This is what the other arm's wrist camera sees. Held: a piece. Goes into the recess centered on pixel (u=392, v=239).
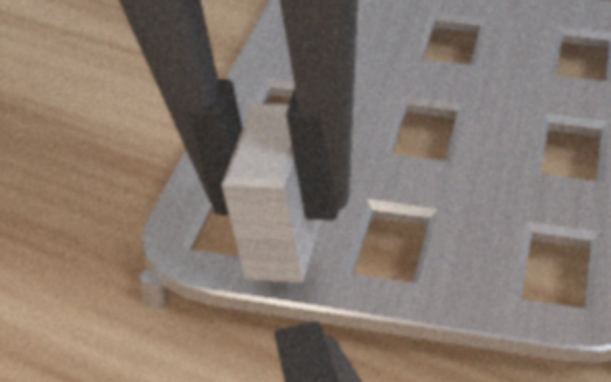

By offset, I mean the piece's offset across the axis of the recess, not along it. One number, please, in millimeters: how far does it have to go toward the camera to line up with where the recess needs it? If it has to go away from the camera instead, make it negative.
-8.8 mm
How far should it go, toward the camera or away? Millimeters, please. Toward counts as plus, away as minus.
-8.8 mm
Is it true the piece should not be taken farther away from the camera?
No
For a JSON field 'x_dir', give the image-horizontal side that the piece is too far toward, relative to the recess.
left
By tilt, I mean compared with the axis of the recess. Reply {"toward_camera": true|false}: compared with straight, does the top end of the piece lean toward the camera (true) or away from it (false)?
{"toward_camera": true}
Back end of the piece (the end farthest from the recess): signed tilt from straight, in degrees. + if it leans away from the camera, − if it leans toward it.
-8°
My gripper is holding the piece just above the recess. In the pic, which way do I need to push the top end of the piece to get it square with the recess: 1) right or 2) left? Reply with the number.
1
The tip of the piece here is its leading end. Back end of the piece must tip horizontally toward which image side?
Right
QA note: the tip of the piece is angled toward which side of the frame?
Right
